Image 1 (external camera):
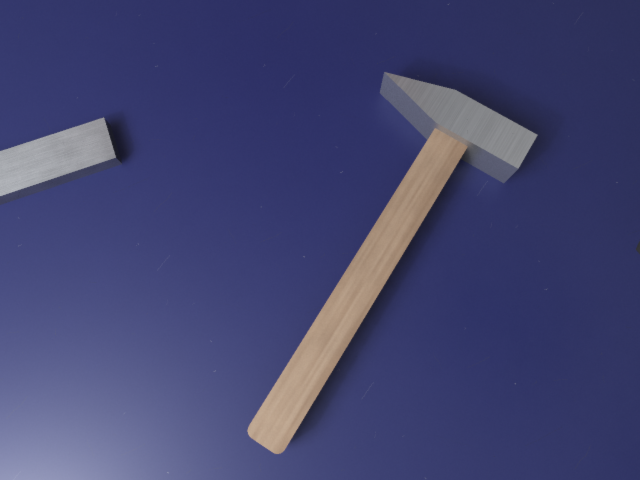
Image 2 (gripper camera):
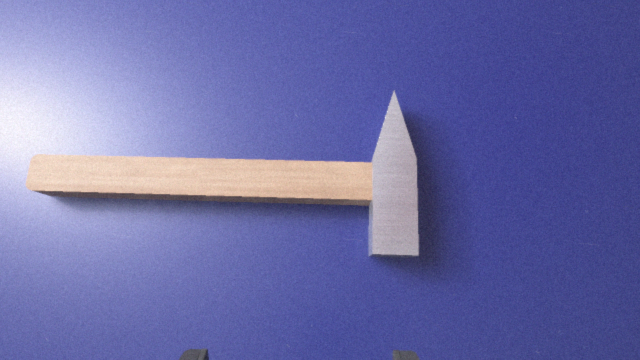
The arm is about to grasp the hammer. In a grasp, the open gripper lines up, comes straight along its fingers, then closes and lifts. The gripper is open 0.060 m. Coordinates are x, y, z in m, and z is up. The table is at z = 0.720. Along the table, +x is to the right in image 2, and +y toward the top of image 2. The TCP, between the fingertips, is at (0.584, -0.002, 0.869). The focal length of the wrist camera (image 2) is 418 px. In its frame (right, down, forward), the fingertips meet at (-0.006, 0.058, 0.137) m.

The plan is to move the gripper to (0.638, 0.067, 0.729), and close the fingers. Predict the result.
It's held firmly, and lifts cleanly.
